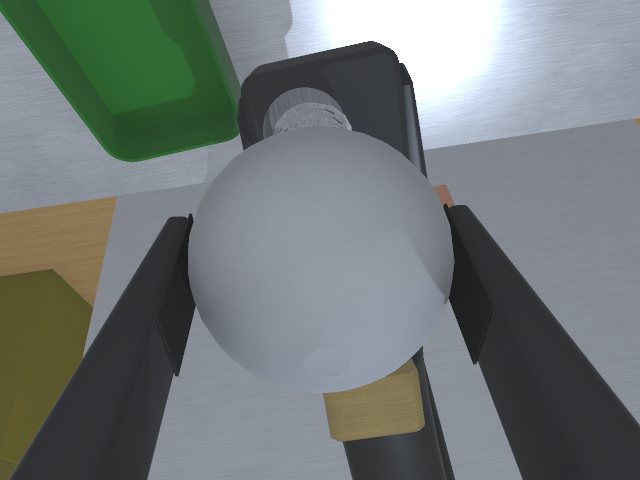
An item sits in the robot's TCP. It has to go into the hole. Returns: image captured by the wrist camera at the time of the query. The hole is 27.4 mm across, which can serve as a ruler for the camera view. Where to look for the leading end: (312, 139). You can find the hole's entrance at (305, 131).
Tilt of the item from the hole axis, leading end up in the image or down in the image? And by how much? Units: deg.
10 deg up
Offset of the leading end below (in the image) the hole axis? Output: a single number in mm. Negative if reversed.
1.5
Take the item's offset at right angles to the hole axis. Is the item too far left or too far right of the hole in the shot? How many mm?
Right, 2.4 mm
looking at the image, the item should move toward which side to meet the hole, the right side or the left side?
the left side
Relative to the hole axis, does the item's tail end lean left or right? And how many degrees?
1 deg right
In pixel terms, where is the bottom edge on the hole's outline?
(305, 172)
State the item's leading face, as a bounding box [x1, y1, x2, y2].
[275, 103, 349, 172]
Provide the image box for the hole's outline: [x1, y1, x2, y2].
[263, 87, 347, 171]
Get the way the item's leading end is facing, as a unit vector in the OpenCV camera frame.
[-0.03, -0.62, 0.79]
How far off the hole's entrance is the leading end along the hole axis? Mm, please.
Unclear when looking along the axis: roughly 0 to 13 mm. A look from the side would settle it.
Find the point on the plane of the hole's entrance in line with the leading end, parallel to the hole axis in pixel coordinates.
(312, 136)
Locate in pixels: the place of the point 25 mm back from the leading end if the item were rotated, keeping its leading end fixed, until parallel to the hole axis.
(313, 163)
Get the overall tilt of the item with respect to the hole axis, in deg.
11
